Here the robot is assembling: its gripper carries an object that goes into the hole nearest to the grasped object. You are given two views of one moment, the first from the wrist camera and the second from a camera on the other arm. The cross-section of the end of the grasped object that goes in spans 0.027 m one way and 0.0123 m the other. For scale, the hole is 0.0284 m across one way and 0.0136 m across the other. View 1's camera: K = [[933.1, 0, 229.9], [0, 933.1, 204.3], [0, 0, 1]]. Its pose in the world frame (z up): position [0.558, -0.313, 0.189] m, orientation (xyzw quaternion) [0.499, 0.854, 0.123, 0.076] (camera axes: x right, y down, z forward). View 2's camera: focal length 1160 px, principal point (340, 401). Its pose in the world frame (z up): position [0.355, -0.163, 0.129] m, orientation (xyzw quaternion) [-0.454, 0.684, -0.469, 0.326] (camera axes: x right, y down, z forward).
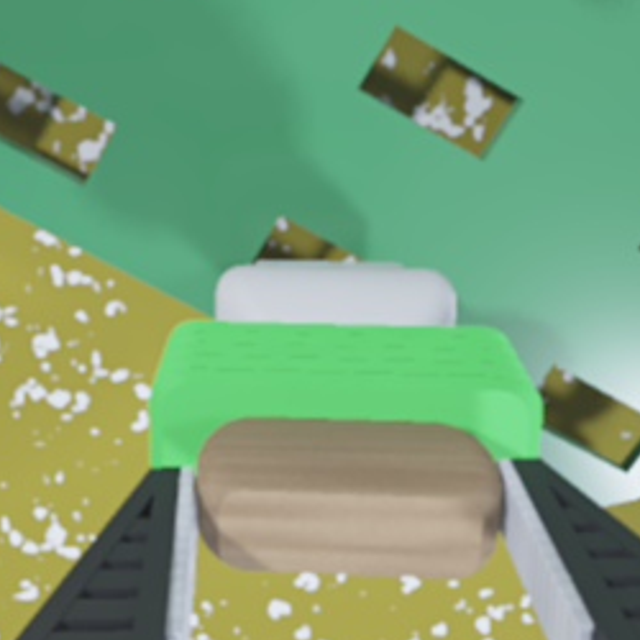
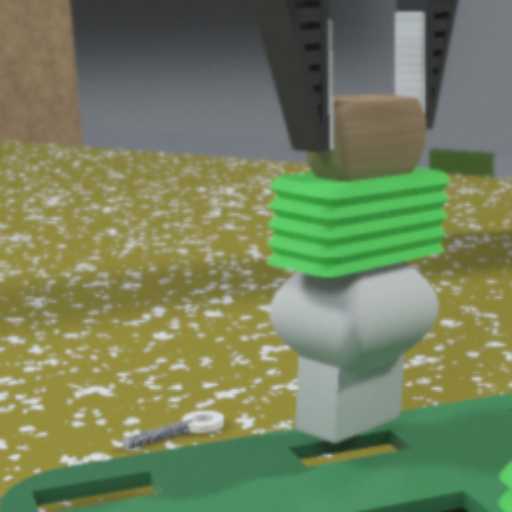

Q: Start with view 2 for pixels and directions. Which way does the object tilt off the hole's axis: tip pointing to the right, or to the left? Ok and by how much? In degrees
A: 4° left
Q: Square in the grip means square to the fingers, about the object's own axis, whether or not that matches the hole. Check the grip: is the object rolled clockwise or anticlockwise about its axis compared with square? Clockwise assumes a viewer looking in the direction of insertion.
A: Clockwise
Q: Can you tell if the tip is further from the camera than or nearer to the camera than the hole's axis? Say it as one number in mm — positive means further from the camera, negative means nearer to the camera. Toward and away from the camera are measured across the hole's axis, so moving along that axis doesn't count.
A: +0.2
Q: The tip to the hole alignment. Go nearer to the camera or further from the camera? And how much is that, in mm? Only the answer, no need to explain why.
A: 0.2 mm nearer
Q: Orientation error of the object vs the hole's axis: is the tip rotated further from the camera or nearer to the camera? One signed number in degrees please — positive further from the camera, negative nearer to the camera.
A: -1
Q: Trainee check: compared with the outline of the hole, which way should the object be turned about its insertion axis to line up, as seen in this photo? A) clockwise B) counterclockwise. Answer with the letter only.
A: A
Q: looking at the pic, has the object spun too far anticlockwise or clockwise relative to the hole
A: anticlockwise
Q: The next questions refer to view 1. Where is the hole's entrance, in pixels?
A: (325, 277)
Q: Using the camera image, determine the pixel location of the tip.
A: (327, 291)
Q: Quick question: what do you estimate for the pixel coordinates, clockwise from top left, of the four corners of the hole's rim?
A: (280, 215), (404, 282), (368, 337), (245, 272)
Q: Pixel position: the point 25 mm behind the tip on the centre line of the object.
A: (332, 341)
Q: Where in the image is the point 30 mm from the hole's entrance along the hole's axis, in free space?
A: (341, 342)
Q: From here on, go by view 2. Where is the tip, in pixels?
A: (348, 424)
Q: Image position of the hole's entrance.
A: (349, 447)
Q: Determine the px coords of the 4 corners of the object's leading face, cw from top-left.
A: (297, 430), (361, 406), (397, 418), (334, 443)
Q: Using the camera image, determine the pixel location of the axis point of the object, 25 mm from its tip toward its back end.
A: (354, 328)
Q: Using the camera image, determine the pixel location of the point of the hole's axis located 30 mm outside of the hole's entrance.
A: (347, 334)
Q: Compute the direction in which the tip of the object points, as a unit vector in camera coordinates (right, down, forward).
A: [-0.06, 0.94, 0.33]
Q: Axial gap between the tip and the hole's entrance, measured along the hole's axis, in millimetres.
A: 6.3 mm
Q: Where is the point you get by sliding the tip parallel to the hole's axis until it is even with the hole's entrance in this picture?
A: (349, 447)
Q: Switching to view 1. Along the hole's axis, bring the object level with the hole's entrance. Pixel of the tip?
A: (324, 279)
